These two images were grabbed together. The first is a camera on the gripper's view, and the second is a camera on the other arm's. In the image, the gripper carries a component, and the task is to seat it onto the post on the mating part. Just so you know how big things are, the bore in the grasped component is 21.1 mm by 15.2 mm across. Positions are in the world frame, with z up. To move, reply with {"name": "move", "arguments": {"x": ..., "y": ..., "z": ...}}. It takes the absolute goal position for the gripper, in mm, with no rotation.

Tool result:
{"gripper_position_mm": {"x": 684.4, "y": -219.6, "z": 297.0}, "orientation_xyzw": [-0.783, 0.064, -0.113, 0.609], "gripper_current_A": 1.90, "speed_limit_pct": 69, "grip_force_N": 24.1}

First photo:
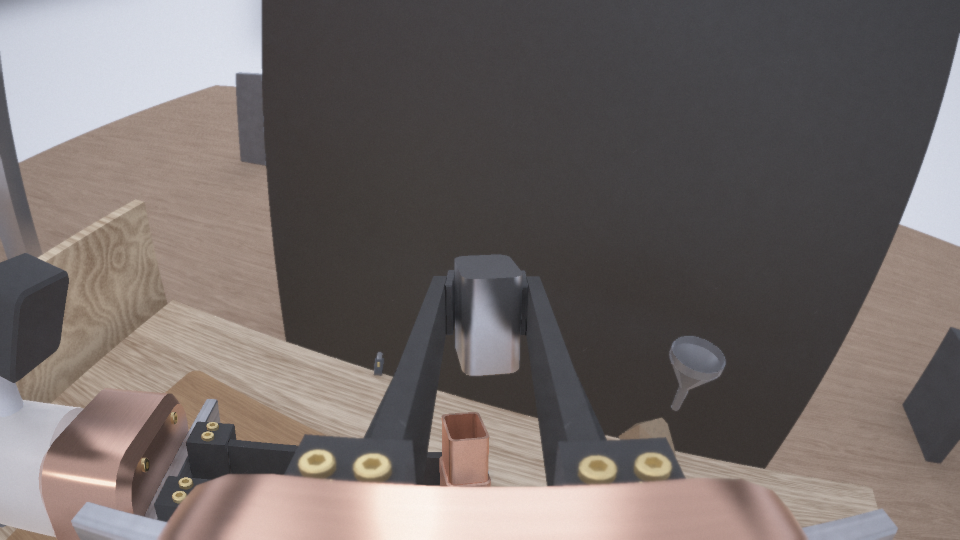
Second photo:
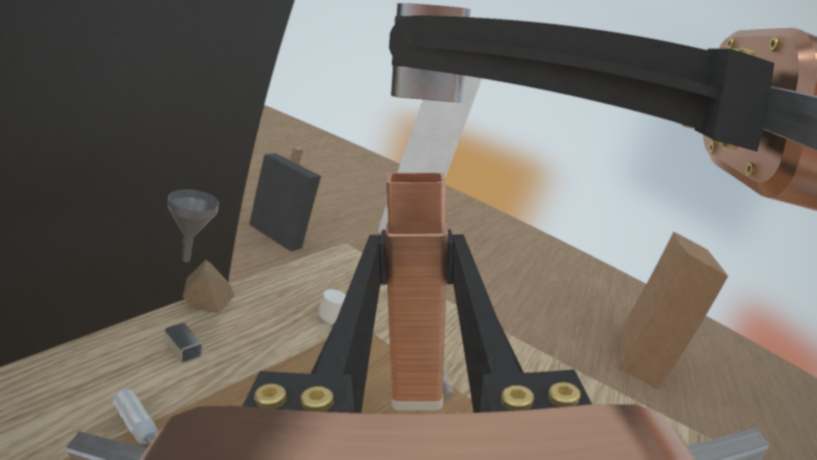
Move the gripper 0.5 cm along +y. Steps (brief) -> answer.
Now at {"x": 684.4, "y": -219.6, "z": 297.0}
Move by {"x": 0.0, "y": 5.0, "z": 0.0}
x: 684.4 + 0.0 = 684.4
y: -219.6 + 5.0 = -214.6
z: 297.0 + 0.0 = 297.0
=> {"name": "move", "arguments": {"x": 684.4, "y": -214.6, "z": 297.0}}
